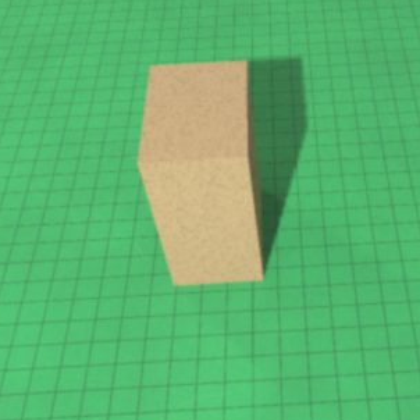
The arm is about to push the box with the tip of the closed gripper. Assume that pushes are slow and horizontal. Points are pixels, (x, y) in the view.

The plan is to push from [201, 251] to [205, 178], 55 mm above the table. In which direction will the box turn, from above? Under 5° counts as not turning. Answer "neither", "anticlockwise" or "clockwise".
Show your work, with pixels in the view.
In the view, it goes mostly up.
The center of mass is at [209, 177]. Projected to the push's height, it's at [205, 157].
The push's line passes through the center of mass.
Pushing up, through the center of mass, slides it with almost no turn.
Answer: neither
